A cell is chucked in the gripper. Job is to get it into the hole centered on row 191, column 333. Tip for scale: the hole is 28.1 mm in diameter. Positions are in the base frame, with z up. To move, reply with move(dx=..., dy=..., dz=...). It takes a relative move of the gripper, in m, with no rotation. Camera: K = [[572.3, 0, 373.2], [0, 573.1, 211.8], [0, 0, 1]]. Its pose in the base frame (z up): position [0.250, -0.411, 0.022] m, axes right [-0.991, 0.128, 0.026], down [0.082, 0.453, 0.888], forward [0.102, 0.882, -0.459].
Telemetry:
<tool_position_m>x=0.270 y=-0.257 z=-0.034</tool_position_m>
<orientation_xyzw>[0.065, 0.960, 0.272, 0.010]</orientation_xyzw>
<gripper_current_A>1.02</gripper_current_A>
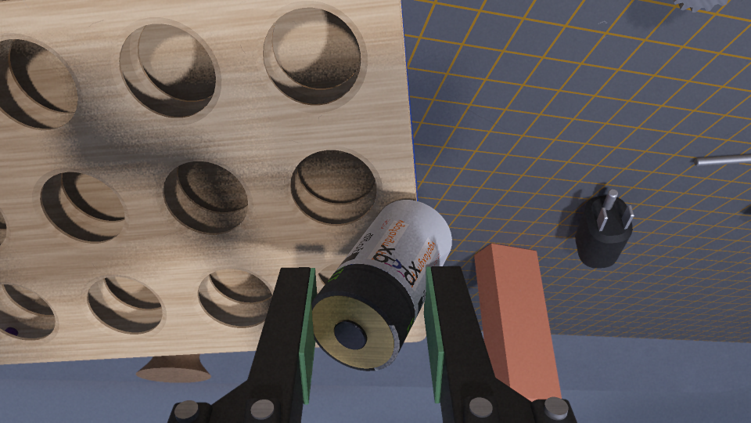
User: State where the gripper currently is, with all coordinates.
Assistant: x=0.270 y=-0.257 z=-0.034

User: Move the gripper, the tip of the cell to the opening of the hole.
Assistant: move(dx=0.024, dy=-0.012, dz=-0.012)
